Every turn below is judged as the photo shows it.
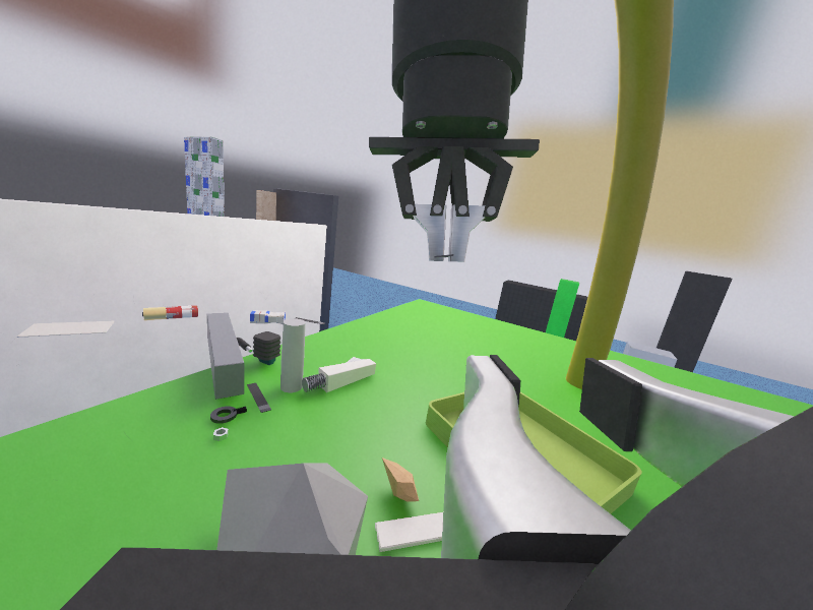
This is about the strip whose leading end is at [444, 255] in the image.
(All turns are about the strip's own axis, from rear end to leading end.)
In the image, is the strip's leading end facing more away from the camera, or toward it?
toward
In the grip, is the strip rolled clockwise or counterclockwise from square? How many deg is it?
counterclockwise, 8 deg
